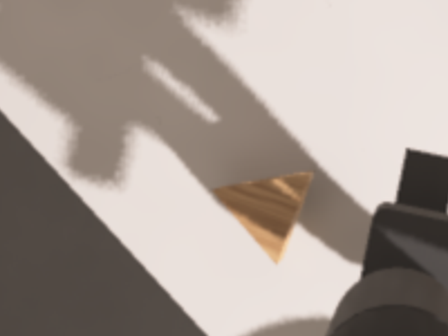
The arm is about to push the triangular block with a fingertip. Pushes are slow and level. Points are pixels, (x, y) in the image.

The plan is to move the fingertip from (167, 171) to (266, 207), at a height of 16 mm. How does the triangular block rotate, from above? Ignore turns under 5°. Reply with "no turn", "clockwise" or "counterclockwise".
no turn
